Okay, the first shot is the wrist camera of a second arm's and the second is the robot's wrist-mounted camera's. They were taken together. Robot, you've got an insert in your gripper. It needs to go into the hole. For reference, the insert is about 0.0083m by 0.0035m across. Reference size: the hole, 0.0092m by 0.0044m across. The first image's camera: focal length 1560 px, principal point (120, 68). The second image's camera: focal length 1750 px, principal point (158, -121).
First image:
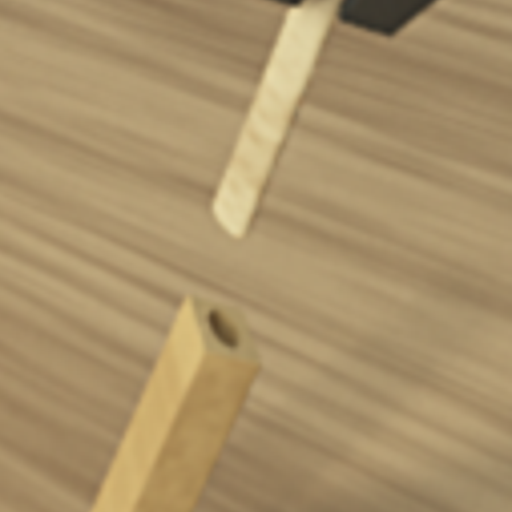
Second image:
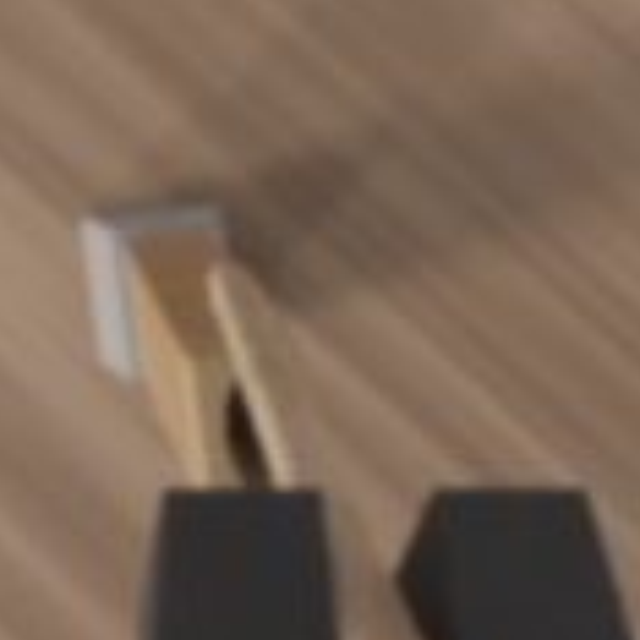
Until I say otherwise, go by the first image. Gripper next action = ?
Swing the insert's back end 5 degrees farther from the camera, pivoting on its tip. Roll it 20 degrees clockwise, as seen from its back end. Shift the insert 5.3 mm right and 11.3 mm closer to the camera. Then slide it straight in.
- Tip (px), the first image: (229, 223)
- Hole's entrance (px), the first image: (224, 328)
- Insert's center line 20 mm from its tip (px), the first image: (276, 104)
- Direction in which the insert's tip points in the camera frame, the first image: [-0.29, 0.85, 0.43]
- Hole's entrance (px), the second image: (252, 433)
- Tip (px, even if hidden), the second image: (243, 309)
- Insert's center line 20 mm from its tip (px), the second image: (286, 415)
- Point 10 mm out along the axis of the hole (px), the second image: (278, 477)
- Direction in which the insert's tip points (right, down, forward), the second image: [-0.08, -0.08, 0.99]
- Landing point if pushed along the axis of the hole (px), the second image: (221, 279)
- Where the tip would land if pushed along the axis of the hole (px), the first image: (204, 278)
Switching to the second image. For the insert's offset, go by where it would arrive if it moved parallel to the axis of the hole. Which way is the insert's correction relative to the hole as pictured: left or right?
Right
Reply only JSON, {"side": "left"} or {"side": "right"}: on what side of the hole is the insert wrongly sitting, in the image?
{"side": "left"}
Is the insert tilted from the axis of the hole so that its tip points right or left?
Right
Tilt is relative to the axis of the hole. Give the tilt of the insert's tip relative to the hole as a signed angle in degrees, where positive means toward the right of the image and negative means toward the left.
+3°
